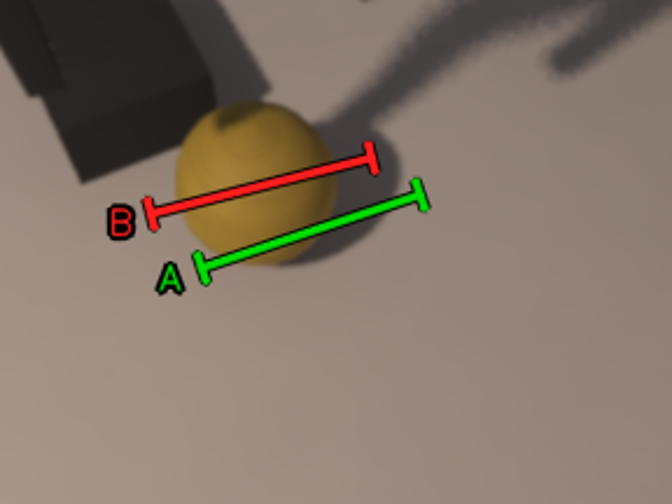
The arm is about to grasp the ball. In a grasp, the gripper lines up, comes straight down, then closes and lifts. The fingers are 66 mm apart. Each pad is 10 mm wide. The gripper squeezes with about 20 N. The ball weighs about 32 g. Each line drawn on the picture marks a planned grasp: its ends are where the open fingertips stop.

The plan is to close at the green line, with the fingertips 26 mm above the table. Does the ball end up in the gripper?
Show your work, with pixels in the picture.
Open fingertips: (201, 268) and (420, 194)
Way in: clear.
The fingers overlap it by 13 mm from their tips.
They only catch its edge, so the first finger pushes it aside.
Answer: No.
